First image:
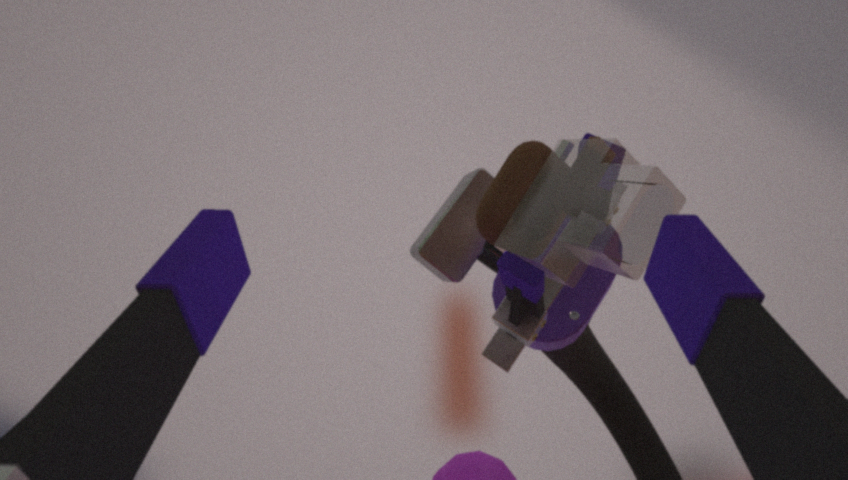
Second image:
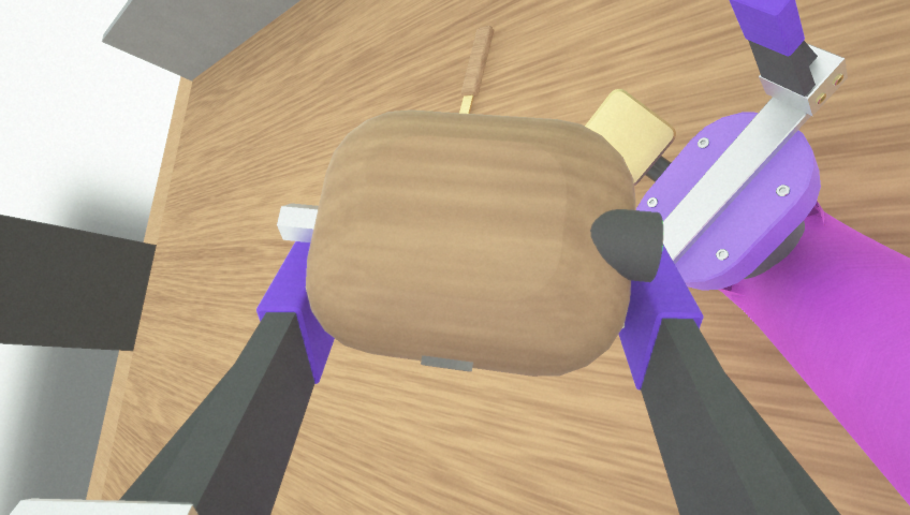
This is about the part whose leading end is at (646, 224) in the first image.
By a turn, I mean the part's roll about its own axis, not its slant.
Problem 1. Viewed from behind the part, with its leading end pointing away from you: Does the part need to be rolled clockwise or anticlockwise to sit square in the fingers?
anticlockwise
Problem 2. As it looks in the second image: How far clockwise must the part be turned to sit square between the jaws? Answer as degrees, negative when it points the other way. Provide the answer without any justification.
-7
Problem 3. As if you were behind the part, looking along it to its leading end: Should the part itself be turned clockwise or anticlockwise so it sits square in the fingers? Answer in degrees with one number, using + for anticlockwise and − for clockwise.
7
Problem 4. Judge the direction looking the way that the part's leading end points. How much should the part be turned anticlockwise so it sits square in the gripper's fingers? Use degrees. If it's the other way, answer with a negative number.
7
